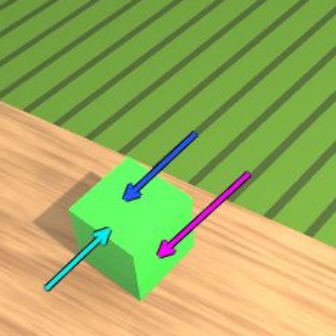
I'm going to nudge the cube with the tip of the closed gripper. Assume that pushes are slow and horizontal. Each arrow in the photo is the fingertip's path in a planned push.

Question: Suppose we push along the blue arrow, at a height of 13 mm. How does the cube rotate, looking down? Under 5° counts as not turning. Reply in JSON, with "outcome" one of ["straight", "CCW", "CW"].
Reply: {"outcome": "CCW"}
